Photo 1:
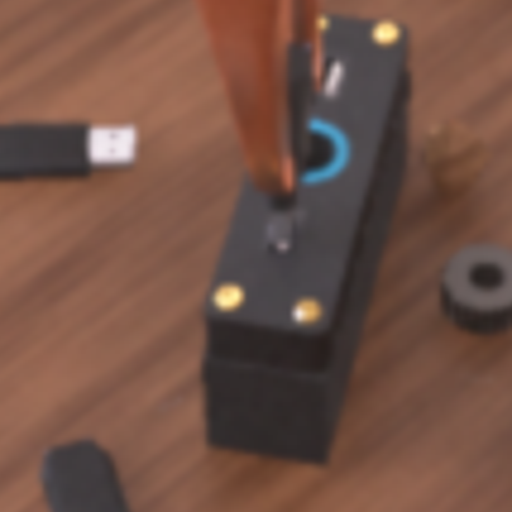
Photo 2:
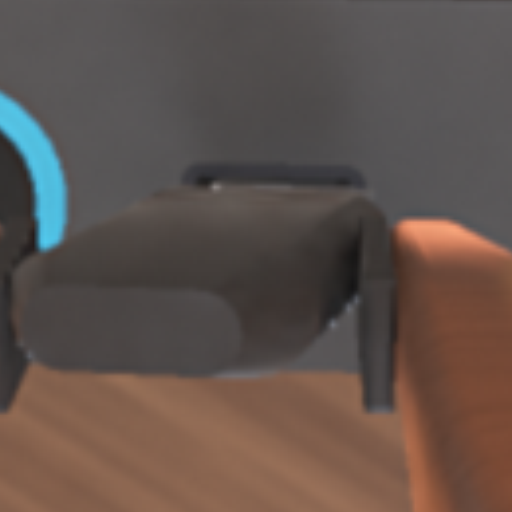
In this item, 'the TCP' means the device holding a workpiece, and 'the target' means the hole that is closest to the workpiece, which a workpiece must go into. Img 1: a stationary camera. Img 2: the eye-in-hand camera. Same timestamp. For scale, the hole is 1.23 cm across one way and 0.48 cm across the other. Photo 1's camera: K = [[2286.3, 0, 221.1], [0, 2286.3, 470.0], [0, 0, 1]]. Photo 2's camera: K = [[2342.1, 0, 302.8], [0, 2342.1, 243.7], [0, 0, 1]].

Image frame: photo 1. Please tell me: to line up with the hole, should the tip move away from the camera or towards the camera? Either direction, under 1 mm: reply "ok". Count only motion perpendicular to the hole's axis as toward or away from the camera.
away
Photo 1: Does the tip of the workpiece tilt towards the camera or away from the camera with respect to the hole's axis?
towards
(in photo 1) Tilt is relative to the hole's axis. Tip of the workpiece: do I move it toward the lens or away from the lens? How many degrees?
Away from the lens, 6°
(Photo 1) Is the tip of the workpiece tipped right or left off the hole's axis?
left
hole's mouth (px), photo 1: (283, 230)
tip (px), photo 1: (282, 228)
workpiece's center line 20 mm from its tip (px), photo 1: (287, 163)
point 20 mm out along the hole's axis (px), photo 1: (282, 172)
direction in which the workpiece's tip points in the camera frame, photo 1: [-0.04, 0.67, 0.74]
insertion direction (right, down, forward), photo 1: [0.03, 0.58, 0.81]
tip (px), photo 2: (295, 214)
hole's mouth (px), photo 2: (272, 208)
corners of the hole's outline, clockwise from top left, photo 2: (194, 175), (352, 179), (351, 240), (194, 236)
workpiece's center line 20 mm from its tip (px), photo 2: (239, 254)
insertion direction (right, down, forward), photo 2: [0.06, -0.20, 0.98]
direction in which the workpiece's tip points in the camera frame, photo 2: [0.19, -0.15, 0.97]
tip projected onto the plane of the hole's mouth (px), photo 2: (298, 207)
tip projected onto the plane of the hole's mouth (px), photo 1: (282, 236)
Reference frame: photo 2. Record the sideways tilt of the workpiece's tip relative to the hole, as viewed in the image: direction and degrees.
Right, 7°
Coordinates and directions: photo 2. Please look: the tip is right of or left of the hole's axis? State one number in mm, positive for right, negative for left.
2.0
